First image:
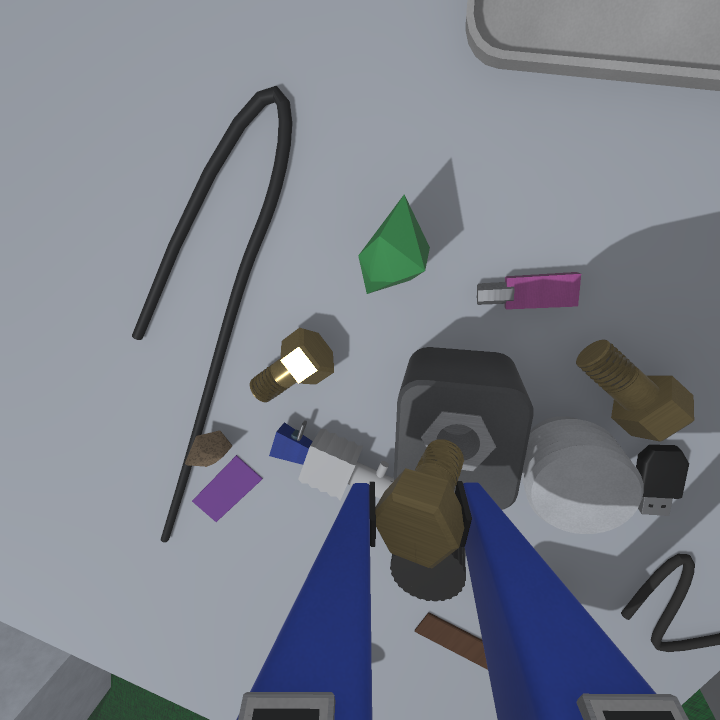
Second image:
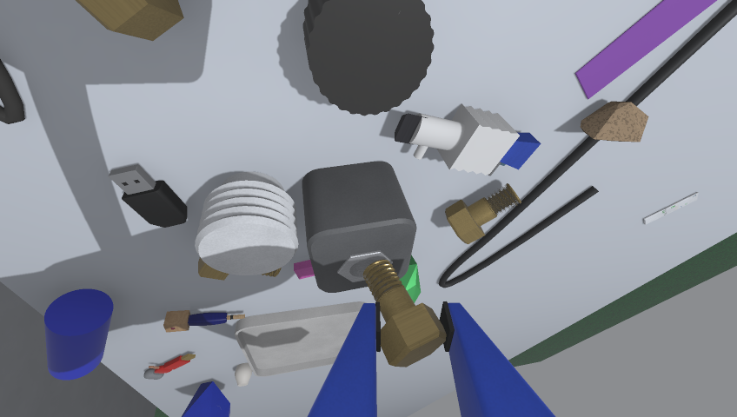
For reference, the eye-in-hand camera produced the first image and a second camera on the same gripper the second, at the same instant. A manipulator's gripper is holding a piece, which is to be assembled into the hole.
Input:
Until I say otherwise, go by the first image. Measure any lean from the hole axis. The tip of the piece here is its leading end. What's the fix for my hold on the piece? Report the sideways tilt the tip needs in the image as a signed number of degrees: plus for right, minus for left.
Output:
-12.4°

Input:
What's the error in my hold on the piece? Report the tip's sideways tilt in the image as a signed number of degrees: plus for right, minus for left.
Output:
12.4°

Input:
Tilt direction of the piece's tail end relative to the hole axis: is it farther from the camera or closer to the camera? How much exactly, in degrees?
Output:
Farther, 0.6°

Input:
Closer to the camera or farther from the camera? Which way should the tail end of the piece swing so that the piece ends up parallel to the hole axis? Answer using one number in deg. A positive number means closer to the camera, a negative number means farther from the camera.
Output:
0.6

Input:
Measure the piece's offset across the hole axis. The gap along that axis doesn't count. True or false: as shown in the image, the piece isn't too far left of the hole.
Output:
False

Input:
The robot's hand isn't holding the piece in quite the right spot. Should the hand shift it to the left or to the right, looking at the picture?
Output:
It should shift it to the right.

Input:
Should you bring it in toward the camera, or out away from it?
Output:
In toward the camera
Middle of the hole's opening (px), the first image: [457, 442]
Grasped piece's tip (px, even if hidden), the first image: [444, 455]
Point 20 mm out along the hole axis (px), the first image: [458, 473]
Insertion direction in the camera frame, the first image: [0.22, -0.34, 0.91]
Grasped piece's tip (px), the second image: [376, 268]
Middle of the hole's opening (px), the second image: [365, 268]
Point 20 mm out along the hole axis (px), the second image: [374, 304]
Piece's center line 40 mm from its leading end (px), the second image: [416, 343]
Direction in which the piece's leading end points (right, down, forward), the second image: [-0.41, -0.66, 0.63]
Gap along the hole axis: 3.7 mm
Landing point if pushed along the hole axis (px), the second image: [374, 262]
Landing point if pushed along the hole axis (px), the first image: [444, 450]

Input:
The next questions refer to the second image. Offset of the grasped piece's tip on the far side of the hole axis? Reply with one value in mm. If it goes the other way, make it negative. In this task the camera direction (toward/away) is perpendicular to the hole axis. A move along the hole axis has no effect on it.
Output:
-3.6

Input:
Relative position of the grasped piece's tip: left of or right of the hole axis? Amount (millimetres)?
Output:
Right, 5.3 mm

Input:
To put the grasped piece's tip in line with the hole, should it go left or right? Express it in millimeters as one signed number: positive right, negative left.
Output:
-5.3
